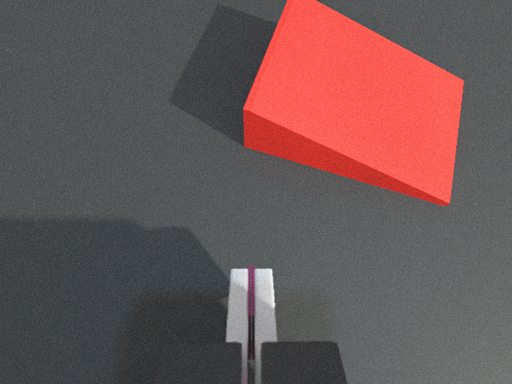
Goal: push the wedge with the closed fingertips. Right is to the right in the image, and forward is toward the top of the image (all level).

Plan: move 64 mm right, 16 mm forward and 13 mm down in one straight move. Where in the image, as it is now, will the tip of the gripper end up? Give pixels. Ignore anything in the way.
[444, 240]

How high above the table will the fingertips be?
0 mm

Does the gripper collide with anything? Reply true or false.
true
